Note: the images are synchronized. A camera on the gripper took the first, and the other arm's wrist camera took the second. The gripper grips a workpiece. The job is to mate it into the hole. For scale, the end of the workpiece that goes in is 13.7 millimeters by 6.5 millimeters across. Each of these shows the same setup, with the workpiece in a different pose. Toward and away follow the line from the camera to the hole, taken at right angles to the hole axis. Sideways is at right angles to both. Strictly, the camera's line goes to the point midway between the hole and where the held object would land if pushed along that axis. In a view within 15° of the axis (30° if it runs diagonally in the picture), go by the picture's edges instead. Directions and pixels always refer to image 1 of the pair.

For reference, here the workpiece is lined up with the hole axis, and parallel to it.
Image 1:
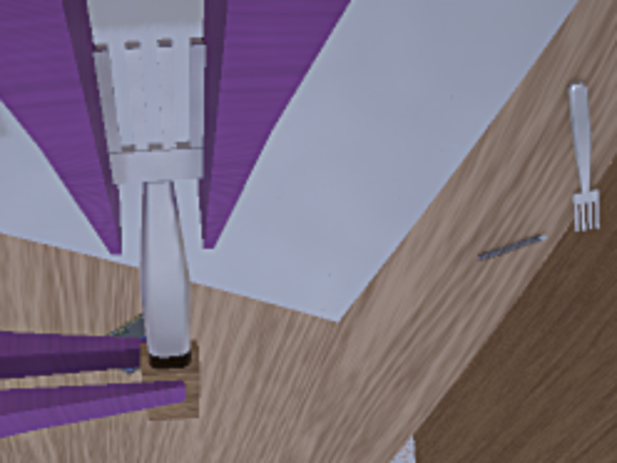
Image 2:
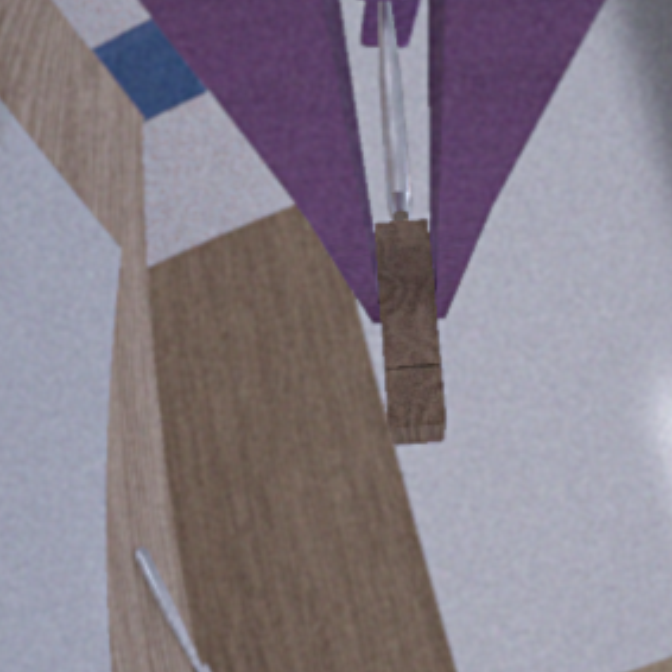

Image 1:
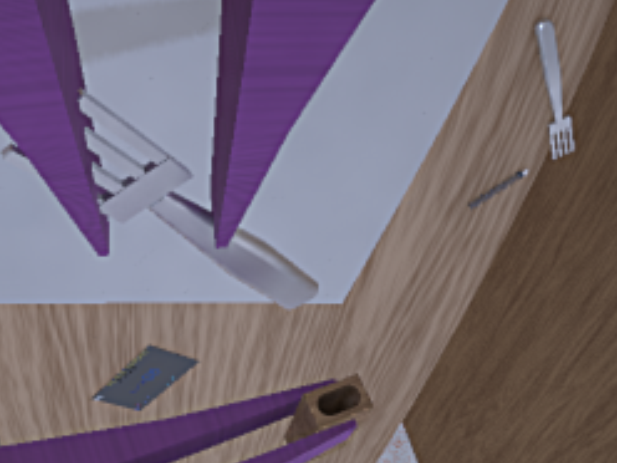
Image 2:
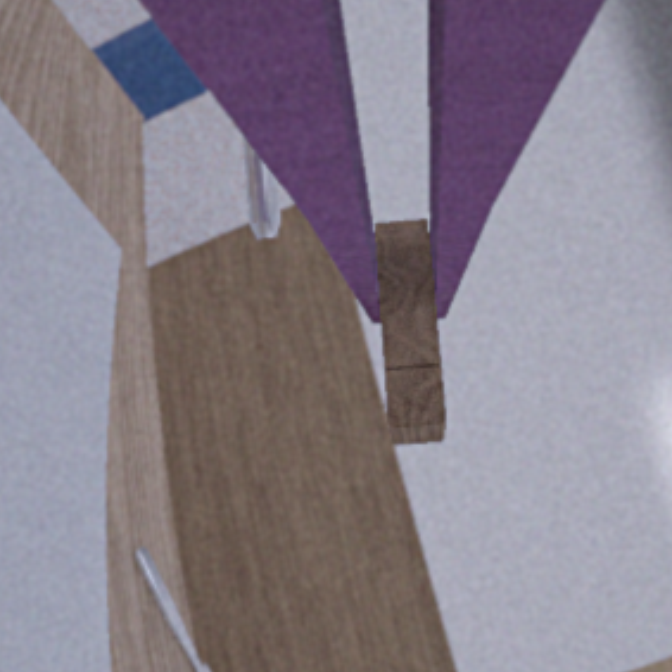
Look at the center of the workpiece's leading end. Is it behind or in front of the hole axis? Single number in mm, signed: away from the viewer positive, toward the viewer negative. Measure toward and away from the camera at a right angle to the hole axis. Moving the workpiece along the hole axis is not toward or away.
+25.5

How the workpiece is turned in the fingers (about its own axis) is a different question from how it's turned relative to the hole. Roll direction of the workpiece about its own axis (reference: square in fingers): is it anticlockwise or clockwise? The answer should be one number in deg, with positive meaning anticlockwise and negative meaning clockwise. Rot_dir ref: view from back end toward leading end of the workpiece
+18

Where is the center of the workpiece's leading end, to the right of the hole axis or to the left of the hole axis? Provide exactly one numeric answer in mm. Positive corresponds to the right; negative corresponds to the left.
-23.4
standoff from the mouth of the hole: 6.0 mm

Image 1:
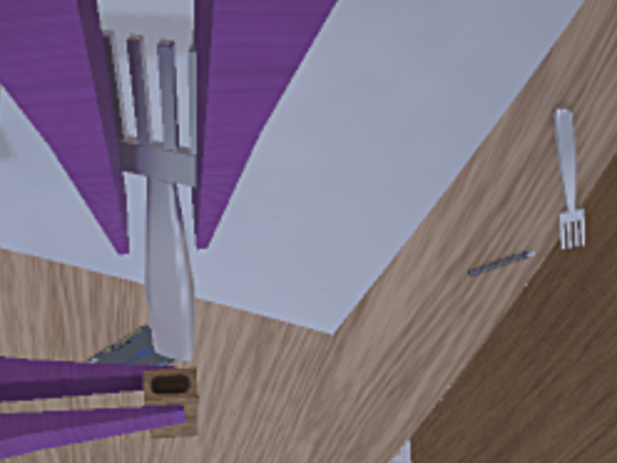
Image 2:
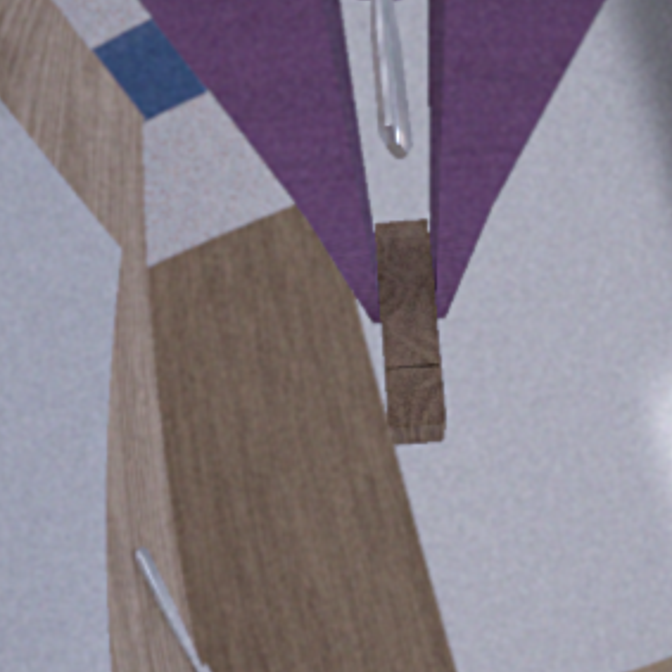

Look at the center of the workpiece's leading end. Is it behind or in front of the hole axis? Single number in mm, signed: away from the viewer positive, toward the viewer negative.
-0.3

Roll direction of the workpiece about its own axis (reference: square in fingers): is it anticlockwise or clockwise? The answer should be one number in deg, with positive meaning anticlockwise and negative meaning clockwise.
-21

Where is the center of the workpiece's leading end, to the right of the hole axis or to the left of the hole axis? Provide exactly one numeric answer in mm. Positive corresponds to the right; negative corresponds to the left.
+2.2
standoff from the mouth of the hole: 29.2 mm
